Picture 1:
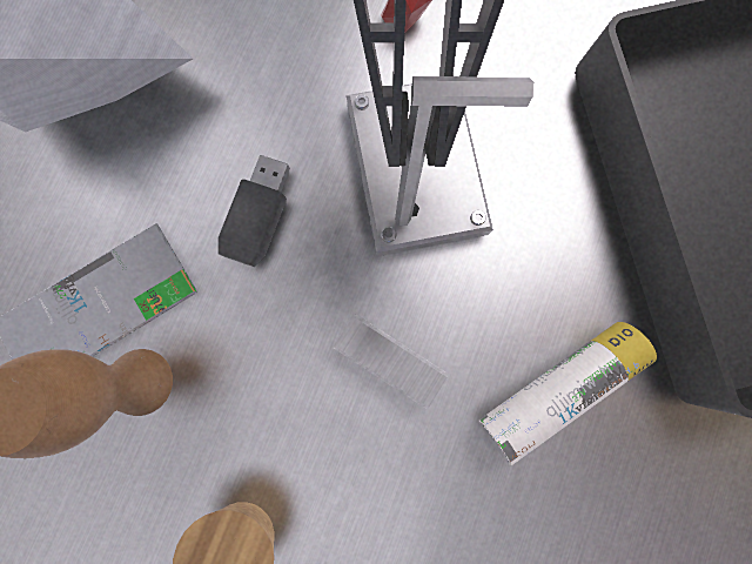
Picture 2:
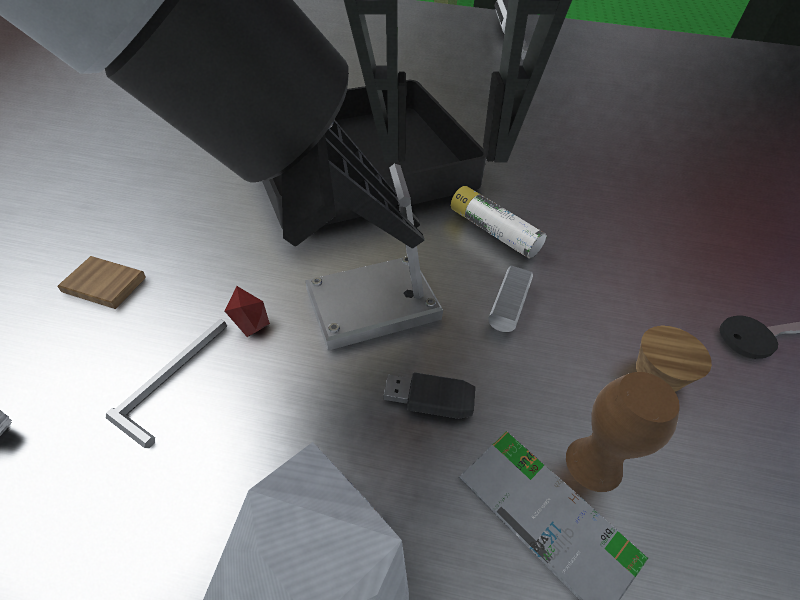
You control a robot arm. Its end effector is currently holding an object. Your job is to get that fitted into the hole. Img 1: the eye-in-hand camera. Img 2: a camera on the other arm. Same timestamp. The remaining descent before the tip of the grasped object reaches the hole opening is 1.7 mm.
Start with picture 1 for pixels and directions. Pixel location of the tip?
[402, 219]
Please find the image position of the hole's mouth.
[411, 209]
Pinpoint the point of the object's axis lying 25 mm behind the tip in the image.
[409, 186]
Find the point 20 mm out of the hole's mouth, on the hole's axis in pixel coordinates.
[416, 191]
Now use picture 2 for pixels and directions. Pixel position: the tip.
[418, 295]
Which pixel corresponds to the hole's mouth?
[409, 293]
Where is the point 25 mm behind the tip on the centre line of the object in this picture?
[413, 263]
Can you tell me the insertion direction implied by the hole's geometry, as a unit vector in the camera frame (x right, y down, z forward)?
[-0.04, 0.67, 0.75]
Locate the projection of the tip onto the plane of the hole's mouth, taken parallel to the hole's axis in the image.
[418, 297]
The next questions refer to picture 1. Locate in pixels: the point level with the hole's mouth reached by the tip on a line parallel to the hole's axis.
[402, 220]
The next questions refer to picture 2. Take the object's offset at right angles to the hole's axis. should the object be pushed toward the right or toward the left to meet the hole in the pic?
toward the left
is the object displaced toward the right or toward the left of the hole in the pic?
toward the right
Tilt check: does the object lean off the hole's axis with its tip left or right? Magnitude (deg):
10 degrees right
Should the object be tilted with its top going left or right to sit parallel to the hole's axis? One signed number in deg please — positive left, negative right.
-10
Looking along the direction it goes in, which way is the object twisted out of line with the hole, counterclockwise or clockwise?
It's twisted 11° clockwise out of line.
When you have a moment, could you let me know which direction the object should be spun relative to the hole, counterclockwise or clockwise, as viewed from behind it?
Counterclockwise
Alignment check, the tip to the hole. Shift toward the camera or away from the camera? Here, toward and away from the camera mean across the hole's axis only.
away
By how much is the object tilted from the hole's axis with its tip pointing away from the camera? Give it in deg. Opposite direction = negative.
2
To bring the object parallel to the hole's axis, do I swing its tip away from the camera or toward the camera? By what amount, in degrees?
2 degrees toward
